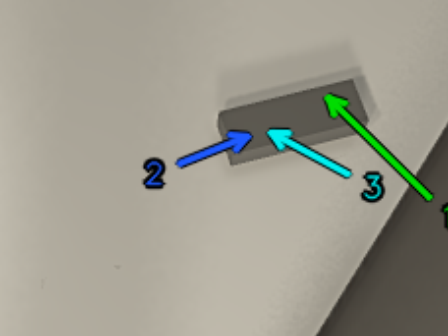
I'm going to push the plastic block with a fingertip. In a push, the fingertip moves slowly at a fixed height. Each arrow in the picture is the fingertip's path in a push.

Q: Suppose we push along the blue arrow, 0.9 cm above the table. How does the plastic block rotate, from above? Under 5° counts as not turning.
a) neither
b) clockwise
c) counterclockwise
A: a
